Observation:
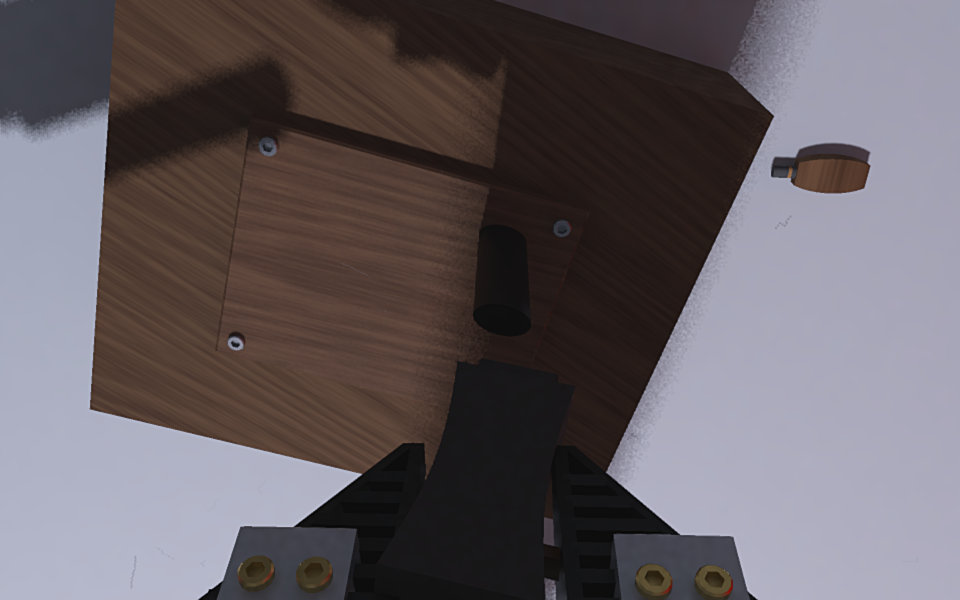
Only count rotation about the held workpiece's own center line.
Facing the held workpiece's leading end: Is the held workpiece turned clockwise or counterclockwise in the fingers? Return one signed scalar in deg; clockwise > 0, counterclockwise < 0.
-8
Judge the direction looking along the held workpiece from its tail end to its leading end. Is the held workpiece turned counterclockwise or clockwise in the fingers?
clockwise
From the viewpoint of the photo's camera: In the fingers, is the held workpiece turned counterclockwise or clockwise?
clockwise
